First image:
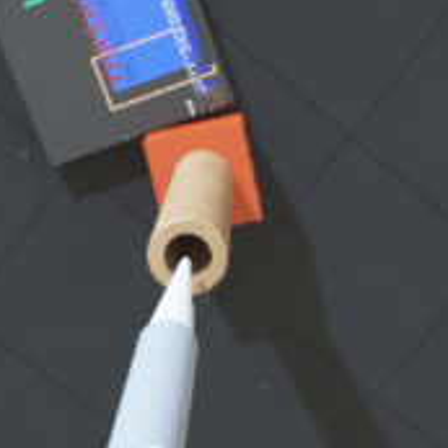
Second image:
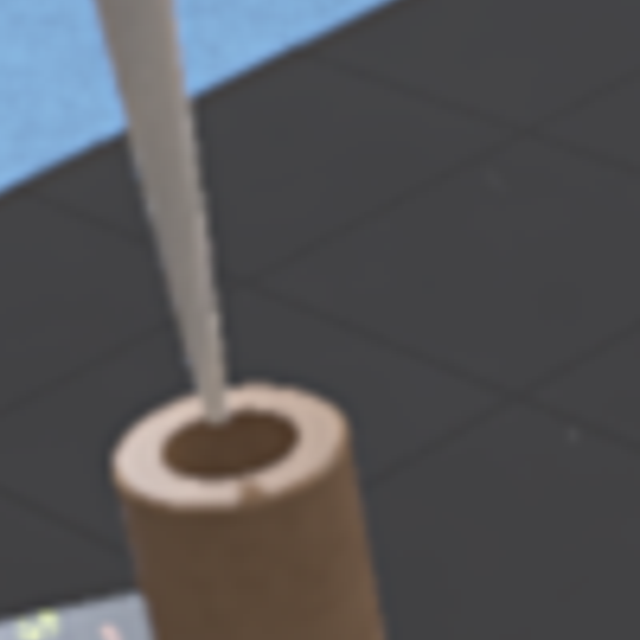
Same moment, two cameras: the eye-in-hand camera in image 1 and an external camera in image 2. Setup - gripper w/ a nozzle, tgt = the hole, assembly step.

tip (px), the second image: (216, 415)
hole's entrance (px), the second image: (229, 444)
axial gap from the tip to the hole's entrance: 2.4 mm
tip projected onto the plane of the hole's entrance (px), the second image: (223, 449)
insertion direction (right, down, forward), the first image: [-0.04, -0.36, 0.93]

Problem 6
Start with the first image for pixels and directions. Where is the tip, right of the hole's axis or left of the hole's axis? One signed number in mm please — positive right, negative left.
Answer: -0.3

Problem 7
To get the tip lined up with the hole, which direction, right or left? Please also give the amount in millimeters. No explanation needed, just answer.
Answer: right, 0.3 mm
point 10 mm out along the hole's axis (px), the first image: (185, 269)
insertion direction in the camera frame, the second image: [0.10, 0.82, 0.57]
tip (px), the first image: (185, 262)
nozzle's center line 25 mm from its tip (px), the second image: (140, 32)
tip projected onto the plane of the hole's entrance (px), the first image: (186, 259)
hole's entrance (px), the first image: (187, 256)
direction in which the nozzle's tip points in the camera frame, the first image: [-0.04, -0.37, 0.93]
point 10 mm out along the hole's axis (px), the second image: (201, 298)
